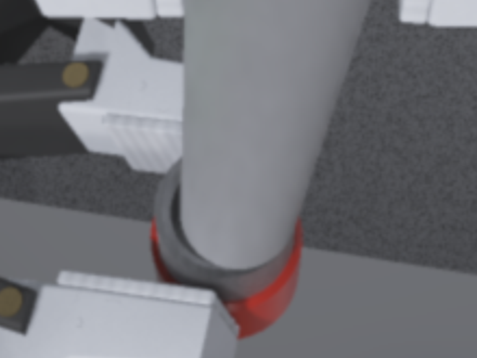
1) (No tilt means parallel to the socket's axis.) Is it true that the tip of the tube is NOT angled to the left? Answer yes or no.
no

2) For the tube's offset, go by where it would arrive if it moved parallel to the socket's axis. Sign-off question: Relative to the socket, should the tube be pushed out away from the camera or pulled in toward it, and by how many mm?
Out away from the camera, 4.7 mm

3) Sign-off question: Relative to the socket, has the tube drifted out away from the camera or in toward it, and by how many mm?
In toward the camera, 4.7 mm

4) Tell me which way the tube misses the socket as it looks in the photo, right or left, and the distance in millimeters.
Right, 2.0 millimeters

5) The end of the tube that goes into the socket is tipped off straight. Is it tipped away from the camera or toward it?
away

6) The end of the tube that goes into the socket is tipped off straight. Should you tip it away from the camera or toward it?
toward
